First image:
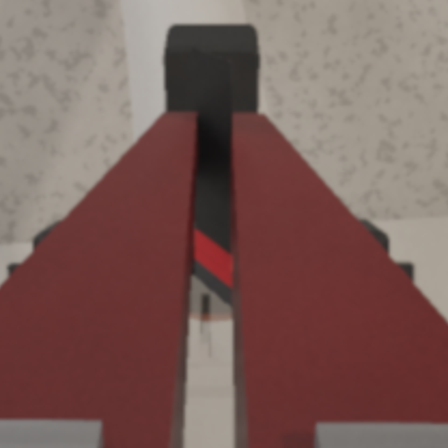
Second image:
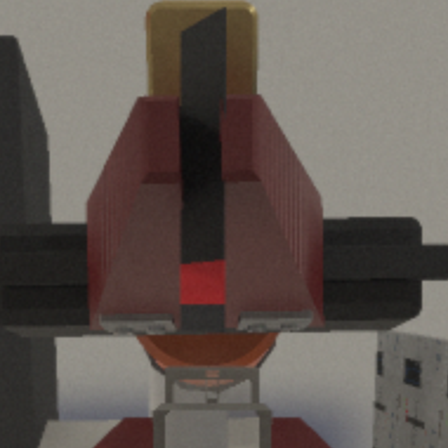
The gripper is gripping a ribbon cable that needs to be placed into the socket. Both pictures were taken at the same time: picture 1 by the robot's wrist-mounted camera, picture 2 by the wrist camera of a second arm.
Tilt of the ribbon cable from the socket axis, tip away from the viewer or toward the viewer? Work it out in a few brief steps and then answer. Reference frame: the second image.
Tip at [201, 331]
30 mm back along its center line: [202, 118]
If it were straight, that would be at [201, 128]
The difference has a component of 11.6 px toward the viewer
At about 2.62 px/mm, that's 11.6 / 2.62 = 4.4 mm
Its tail end leans asin(4.4 / 30) = 8° that way, so its tip points away from the viewer
So: Away
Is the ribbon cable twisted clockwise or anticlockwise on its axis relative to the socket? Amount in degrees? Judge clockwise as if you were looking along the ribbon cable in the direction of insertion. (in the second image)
31° anticlockwise
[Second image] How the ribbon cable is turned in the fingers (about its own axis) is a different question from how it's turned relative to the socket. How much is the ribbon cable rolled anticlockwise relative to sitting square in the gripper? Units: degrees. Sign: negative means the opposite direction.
+31
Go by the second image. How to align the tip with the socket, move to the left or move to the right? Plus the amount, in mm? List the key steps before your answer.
Tip at [201, 331], socket at [212, 373]
Gap along the axis ≈ 6.4 mm
Pushed straight in, it lands at [201, 374]
Its miss has a component of 10.7 px to the left
Scale that way ≈ 6.7 px/mm
Offset = 10.7 / 6.7 = 1.6 mm
So: 1.6 mm right
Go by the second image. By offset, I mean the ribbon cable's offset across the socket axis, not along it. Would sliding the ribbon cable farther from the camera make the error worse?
Yes
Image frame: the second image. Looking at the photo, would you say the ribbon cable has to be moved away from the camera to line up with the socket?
No
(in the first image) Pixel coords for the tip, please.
[213, 291]
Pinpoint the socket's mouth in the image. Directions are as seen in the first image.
[205, 316]
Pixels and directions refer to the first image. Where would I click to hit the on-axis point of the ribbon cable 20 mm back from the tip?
[212, 188]
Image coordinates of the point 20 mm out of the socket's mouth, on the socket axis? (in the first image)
[203, 225]
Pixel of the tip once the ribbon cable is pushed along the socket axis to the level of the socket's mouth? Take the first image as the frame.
[213, 319]
